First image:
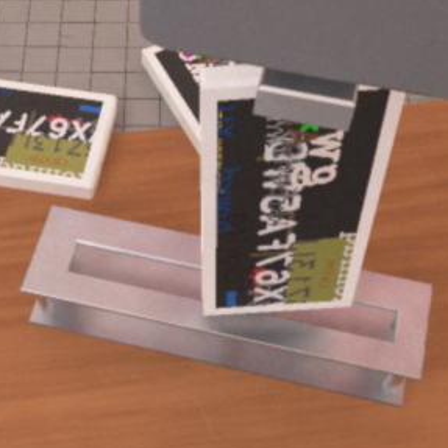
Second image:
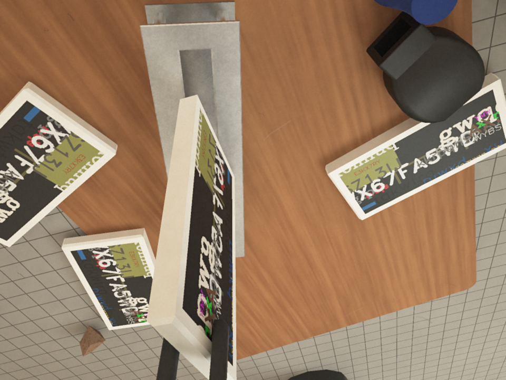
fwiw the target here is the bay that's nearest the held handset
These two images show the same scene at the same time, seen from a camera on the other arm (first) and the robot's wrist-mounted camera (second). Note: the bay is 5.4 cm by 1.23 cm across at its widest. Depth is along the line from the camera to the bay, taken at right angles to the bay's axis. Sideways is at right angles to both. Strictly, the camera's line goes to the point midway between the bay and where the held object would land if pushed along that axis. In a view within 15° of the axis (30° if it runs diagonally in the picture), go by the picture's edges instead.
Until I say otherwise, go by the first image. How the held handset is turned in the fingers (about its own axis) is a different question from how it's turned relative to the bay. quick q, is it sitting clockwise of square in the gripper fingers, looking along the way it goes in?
no
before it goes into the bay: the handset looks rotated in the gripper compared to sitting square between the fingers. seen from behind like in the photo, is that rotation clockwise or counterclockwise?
counterclockwise
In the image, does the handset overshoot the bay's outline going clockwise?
No.
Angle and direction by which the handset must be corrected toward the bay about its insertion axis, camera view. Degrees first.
16° clockwise
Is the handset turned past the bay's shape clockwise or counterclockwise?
counterclockwise
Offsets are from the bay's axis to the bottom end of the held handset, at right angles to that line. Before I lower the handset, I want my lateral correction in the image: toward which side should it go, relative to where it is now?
The right.
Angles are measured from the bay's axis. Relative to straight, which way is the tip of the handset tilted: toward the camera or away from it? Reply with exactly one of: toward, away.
toward
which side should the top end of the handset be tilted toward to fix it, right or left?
right
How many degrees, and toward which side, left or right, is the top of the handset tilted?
5 degrees, left
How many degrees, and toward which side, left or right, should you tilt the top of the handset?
5 degrees, right
